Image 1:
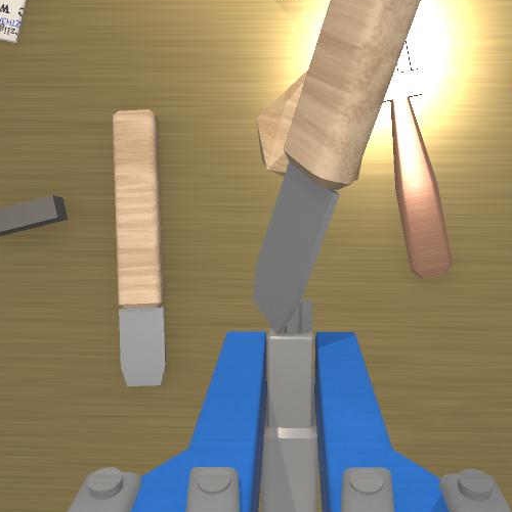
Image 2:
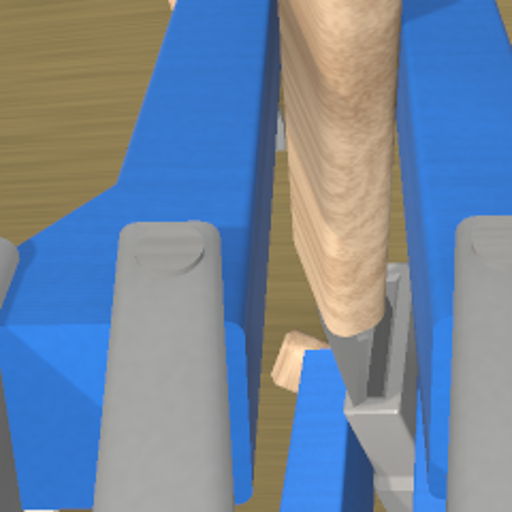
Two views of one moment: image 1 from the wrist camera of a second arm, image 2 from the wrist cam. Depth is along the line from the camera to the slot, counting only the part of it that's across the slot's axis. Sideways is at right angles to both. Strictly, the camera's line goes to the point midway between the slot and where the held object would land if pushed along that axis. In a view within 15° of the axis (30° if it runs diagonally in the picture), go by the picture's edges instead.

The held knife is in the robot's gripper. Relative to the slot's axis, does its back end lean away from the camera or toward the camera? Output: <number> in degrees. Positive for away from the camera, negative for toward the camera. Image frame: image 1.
-9

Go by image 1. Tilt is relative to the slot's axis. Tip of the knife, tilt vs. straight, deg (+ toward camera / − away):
-9°

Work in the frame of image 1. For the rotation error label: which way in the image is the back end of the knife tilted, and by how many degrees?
Right, 17°

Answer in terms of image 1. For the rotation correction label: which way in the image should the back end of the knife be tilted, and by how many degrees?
Left, 17°

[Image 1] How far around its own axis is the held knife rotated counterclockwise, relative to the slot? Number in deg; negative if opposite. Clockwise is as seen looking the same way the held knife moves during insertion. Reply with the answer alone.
29

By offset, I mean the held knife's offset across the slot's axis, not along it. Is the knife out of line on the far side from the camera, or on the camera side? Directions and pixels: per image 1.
On the camera side, 5.9 mm.

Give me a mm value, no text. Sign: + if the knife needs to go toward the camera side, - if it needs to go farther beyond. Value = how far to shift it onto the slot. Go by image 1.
-5.9

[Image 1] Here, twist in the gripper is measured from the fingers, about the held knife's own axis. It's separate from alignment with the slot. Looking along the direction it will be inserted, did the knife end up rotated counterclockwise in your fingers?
Yes

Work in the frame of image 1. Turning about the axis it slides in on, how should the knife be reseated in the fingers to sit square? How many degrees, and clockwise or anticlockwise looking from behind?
21 degrees clockwise
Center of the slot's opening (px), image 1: (292, 315)
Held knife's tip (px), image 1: (265, 315)
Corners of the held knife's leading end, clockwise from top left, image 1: (252, 298), (255, 298), (280, 334), (276, 334)
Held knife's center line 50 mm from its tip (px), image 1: (346, 78)
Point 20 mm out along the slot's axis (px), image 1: (292, 226)
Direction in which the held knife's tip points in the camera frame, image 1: [-0.30, 0.88, 0.36]
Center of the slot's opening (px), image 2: (380, 333)
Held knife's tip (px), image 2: (339, 363)
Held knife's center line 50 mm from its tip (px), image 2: (337, 215)
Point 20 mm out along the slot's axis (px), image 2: (345, 260)
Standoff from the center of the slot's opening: 2.1 mm
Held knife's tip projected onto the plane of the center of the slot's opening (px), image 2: (343, 370)
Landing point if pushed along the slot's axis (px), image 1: (265, 324)
